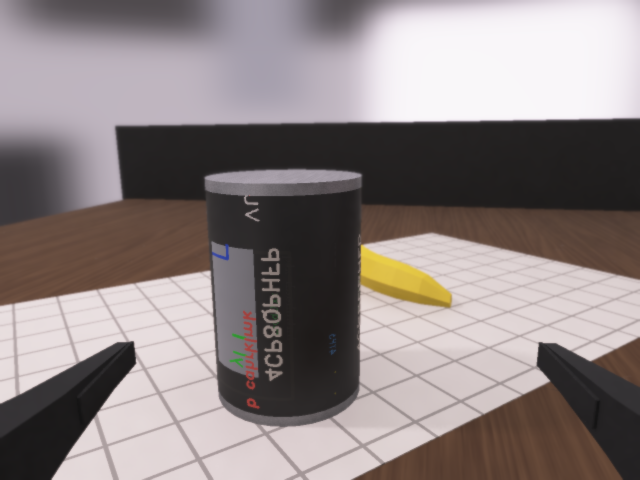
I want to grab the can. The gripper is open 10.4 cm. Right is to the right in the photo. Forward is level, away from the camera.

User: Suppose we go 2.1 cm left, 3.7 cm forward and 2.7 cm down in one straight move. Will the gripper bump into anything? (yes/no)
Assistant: no
